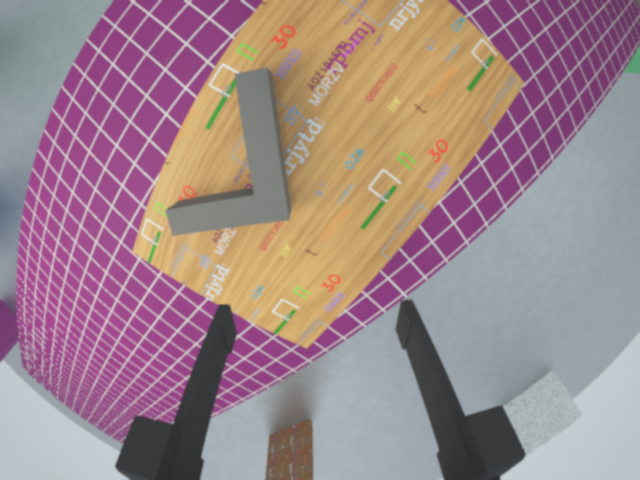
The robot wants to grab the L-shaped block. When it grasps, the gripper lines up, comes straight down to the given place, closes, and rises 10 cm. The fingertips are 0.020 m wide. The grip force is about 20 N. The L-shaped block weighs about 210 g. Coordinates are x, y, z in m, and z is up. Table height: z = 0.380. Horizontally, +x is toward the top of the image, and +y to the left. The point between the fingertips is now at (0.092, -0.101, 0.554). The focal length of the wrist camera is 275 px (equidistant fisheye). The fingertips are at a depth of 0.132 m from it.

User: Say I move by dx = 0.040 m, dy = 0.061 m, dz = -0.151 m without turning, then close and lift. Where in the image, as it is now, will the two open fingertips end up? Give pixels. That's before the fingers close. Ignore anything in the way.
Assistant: (208, 179) and (292, 174)

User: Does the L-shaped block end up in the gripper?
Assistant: Yes

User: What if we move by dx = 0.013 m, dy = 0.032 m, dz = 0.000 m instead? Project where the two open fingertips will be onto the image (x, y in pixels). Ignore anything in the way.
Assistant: (172, 295) and (336, 297)

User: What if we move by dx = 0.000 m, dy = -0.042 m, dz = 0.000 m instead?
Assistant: (317, 320) and (468, 308)
